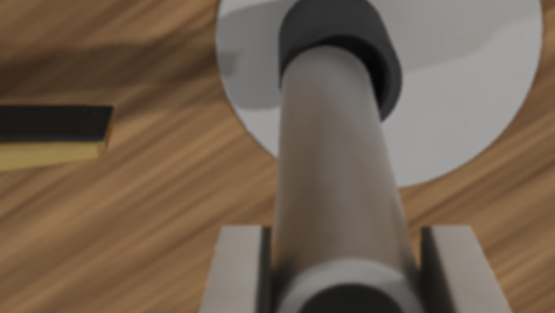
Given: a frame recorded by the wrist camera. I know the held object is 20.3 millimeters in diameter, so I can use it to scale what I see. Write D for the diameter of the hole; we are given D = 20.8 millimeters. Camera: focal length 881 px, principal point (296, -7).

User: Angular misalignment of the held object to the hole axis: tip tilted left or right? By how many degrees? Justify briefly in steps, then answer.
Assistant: Tip at (325, 89)
50 mm back along its center line: (335, 185)
If it were straight, that would be at (342, 196)
The difference has a component of 5.3 px left
At about 5.84 px/mm, that's 5.3 / 5.84 = 0.9 mm
Its back end leans asin(0.9 / 50) = 1° that way, so its tip points right
Final answer: Right, 1 degree
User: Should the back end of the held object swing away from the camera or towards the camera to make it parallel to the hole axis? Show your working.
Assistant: If it were straight, the held object would be seen about 22° from end-on
It's seen about 19° from end-on
Its back end leans 22 - 19 = 3° towards the camera, so its tip points away from the camera
Final answer: Away
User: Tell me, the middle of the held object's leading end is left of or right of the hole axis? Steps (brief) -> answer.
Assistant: Tip at (325, 89), hole at (340, 81)
Gap along the axis ≈ 3.2 mm
Pushed straight in, it lands at (325, 84)
Its miss has a component of 15.9 px left
Scale that way ≈ 4.36 px/mm
Offset = 15.9 / 4.36 = 3.6 mm
Final answer: Left
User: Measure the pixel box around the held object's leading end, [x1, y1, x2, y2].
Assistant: [281, 46, 370, 131]
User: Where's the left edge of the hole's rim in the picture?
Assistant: (296, 90)
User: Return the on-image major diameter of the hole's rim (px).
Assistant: 91 px
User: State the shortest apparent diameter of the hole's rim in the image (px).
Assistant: 84 px
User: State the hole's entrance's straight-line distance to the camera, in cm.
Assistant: 20.4 cm
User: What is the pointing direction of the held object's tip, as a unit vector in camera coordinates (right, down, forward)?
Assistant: [0.00, -0.22, 0.97]
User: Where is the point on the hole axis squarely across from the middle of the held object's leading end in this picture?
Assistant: (341, 86)
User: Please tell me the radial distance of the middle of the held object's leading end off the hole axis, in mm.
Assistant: 3.7 mm
